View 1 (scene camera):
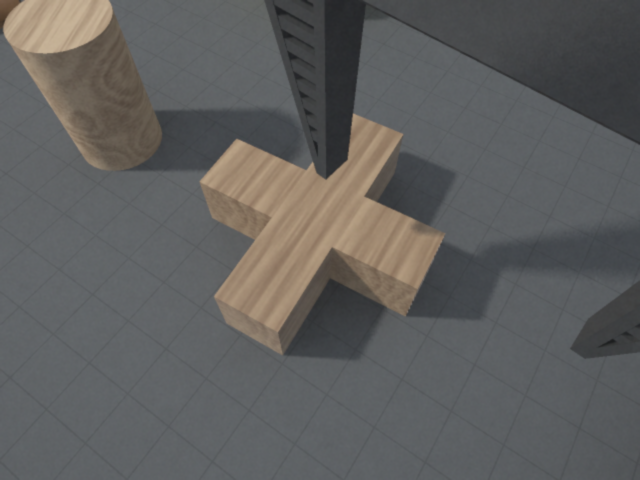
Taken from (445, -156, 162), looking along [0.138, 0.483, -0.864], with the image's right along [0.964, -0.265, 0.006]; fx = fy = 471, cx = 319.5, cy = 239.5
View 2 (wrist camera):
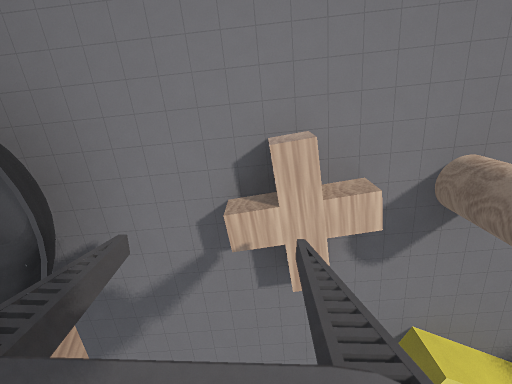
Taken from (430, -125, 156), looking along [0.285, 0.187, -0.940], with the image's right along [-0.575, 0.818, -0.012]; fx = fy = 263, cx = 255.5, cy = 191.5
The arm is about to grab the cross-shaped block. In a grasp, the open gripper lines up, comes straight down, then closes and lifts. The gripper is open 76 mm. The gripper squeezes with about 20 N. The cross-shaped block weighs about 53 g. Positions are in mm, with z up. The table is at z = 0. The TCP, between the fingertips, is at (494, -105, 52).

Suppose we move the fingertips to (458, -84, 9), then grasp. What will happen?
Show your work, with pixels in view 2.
Open fingertips: (222, 178) and (352, 182)
Their height above the table: 9 mm
Way in: a finger hits the cross-shaped block at (368, 199).
Answer: A finger hits the cross-shaped block on the way in.
